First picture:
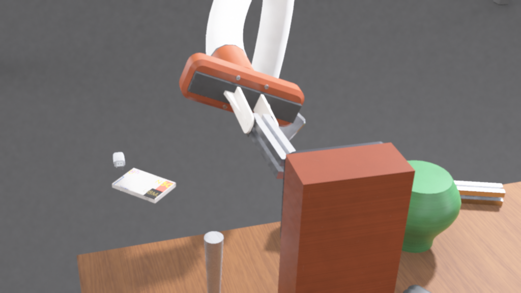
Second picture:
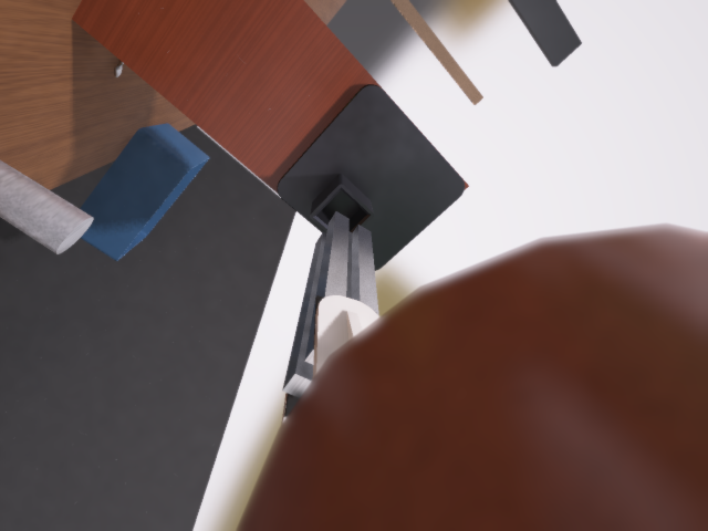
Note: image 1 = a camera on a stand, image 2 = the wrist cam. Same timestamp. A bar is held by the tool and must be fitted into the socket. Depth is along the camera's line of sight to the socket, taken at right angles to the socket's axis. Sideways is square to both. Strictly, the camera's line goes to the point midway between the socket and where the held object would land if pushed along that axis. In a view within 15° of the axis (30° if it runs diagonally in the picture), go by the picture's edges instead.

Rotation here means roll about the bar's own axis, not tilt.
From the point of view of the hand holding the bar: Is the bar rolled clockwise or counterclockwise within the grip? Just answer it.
clockwise
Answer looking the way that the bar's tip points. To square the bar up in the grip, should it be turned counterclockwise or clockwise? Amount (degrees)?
11 degrees counterclockwise
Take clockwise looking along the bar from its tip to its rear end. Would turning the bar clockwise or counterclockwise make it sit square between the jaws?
clockwise
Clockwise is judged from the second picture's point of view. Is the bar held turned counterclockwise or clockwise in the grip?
clockwise
